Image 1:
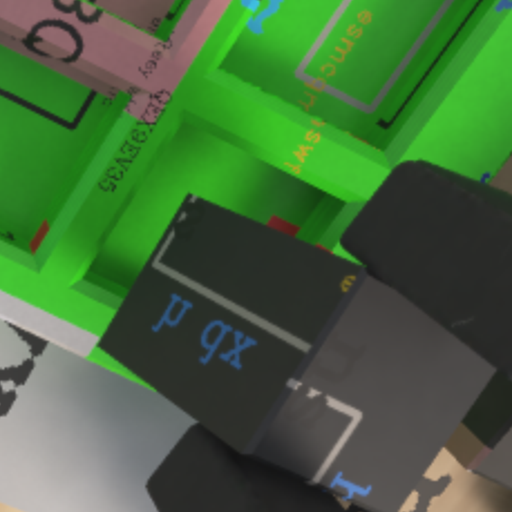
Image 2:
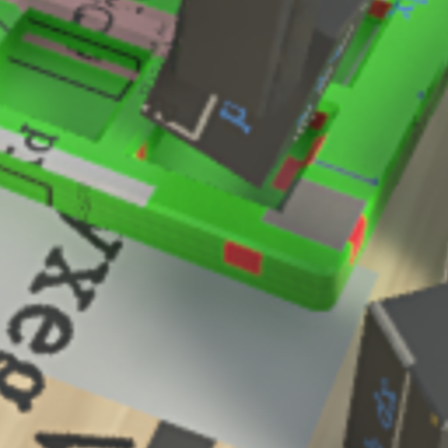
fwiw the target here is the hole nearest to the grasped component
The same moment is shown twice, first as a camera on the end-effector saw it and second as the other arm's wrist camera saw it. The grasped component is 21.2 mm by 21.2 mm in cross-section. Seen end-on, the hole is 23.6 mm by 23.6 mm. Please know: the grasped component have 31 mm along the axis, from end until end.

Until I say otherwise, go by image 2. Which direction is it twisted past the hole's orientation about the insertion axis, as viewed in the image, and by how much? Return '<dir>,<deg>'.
clockwise,2
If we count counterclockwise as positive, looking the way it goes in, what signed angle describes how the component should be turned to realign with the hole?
2°
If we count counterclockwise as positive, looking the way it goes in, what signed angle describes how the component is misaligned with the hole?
-2°
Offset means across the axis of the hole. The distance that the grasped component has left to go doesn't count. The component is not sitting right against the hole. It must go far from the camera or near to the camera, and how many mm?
Far from the camera, by 5.3 mm.
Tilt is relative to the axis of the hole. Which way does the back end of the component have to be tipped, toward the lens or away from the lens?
Toward the lens
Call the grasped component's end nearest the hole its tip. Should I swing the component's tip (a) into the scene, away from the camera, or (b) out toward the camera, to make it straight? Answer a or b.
a
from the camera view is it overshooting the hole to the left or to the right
to the left
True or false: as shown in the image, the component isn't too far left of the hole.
False
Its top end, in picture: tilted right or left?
right
